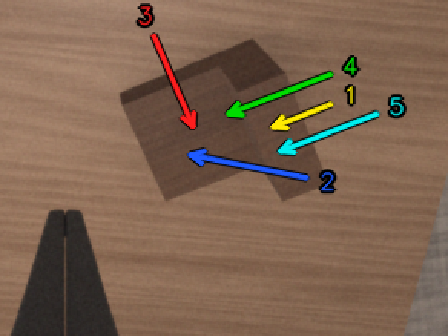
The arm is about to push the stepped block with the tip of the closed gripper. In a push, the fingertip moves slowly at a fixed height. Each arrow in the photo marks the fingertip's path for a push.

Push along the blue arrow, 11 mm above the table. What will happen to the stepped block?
It slides, and turns clockwise by about 30° (seen from above).
